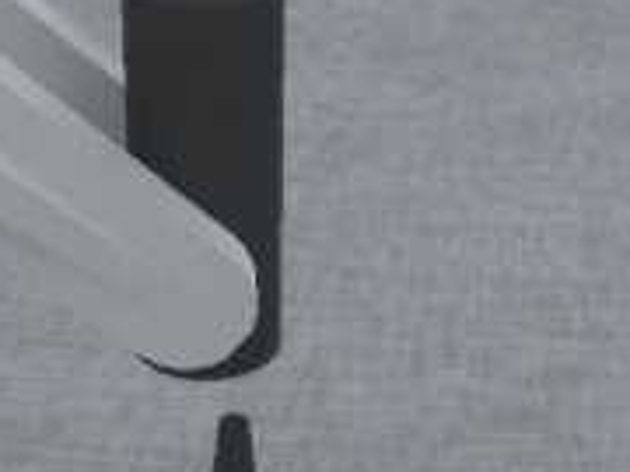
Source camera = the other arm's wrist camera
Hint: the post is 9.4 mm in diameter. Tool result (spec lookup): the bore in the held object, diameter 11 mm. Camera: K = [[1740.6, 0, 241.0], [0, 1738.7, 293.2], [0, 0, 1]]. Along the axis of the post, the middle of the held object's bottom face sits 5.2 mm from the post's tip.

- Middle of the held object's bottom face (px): (207, 344)
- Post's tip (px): (234, 420)
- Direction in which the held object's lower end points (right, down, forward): [0.00, 0.88, 0.47]
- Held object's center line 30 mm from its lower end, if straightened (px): (204, 32)
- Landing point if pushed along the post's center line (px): (207, 394)
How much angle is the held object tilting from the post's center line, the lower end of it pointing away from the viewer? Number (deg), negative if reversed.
+5
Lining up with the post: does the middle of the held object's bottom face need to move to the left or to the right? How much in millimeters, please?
Right, 2.5 mm
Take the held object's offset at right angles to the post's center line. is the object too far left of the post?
yes
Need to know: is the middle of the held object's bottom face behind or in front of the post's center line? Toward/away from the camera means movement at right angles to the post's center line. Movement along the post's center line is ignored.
Behind
